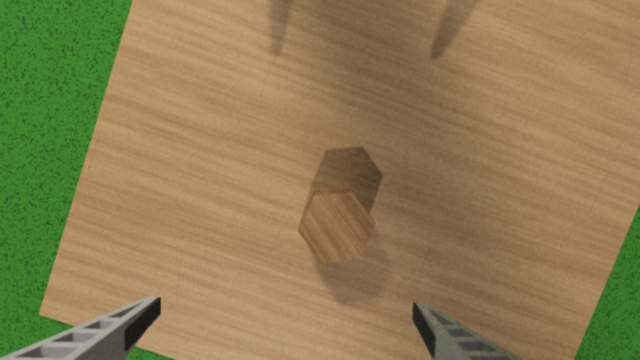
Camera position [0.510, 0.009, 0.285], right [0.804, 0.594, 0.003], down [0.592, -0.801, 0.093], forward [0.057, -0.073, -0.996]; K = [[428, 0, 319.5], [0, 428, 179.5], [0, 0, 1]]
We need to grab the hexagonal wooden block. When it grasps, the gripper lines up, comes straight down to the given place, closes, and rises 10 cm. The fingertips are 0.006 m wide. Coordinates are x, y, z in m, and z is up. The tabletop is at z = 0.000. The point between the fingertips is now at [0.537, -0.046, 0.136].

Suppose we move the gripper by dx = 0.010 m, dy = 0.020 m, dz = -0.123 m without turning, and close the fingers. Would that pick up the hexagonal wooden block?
Yes
